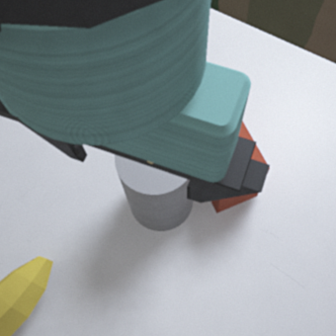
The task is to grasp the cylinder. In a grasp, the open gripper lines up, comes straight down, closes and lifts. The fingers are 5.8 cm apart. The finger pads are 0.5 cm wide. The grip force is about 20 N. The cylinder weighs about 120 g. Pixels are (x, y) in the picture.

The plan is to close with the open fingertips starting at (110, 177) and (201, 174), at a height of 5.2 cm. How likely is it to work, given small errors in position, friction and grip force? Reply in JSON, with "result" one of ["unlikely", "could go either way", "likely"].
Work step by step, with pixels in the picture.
Way in: clear.
The fingers overlap it by 2.3 cm from their tips.
Width at the pads: 4.7 cm
Once gripped, the pads press on it head-on.
Weight: about 120 g
Center of mass: (158, 181), 0.3 cm horizontally from the middle of where it's gripped
The pads can hold that.
Answer: {"result": "likely"}
